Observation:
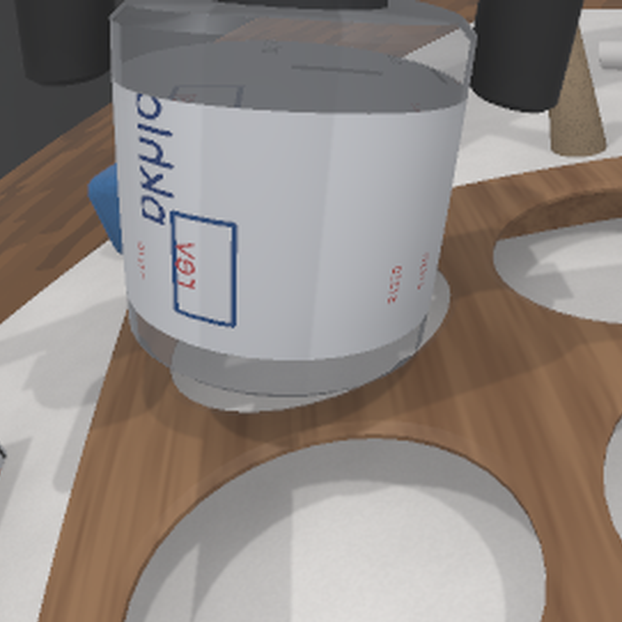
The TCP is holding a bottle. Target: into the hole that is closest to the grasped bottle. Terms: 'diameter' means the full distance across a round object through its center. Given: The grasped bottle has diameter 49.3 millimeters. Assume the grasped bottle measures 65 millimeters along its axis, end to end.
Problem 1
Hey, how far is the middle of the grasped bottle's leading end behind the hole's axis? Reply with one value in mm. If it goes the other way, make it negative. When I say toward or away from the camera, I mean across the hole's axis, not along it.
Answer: -15.7

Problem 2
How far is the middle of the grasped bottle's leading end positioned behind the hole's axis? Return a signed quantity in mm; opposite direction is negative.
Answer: -15.7

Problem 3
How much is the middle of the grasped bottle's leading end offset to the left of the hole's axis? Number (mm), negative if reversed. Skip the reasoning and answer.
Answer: 4.7

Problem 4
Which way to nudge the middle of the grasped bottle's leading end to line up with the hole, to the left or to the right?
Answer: right

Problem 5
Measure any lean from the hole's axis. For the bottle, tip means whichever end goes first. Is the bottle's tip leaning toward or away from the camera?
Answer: It's leaning away from the camera.

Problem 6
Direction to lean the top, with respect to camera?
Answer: Away from the camera.

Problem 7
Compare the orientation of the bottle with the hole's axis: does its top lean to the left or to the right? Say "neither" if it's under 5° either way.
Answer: right

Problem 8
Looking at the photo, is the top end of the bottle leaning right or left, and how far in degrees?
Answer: Right, 20°
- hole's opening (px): [303, 312]
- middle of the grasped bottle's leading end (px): [277, 316]
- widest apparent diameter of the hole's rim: 292 px
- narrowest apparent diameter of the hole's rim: 144 px
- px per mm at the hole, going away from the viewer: 2.5
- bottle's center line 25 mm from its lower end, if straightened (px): [225, 185]
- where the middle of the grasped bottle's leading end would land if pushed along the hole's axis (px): [294, 361]
